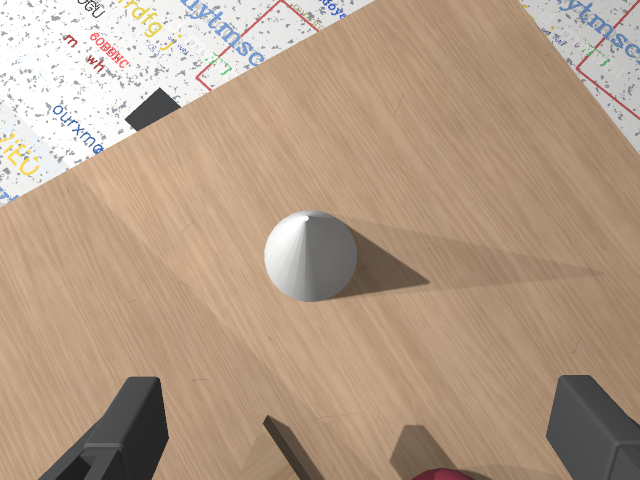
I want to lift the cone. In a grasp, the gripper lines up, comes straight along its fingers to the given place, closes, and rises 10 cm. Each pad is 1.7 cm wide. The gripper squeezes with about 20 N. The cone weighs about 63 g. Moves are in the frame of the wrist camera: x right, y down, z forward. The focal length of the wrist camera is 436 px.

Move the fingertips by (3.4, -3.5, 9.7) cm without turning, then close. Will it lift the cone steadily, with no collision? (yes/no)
no
